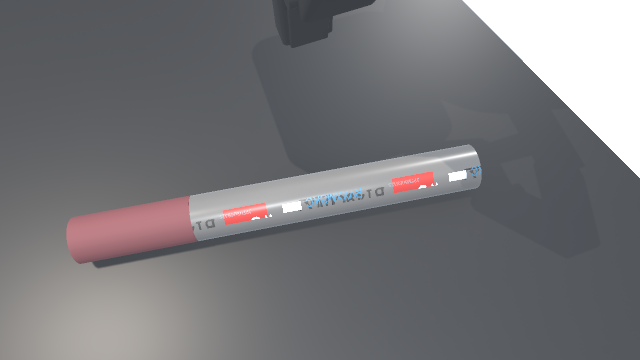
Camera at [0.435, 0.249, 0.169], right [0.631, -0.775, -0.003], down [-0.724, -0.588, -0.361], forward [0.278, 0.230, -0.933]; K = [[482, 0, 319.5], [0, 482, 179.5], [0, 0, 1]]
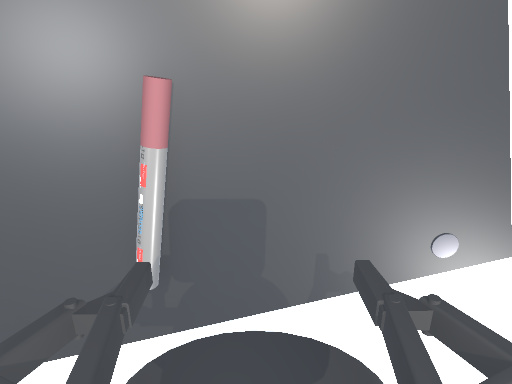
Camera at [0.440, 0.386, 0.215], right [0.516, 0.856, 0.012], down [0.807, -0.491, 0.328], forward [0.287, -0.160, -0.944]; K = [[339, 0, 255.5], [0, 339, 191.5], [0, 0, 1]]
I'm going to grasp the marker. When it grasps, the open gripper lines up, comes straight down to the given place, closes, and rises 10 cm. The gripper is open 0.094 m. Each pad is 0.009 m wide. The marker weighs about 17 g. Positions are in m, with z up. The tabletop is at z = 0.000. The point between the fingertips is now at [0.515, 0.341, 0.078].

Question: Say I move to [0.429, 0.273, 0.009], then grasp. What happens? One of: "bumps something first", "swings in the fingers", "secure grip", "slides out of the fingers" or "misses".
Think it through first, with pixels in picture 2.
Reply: Open fingertips: [9, 158] and [162, 157]
Their height above the table: 0.009 m
Way in: a finger hits the marker at [159, 151].
Answer: bumps something first
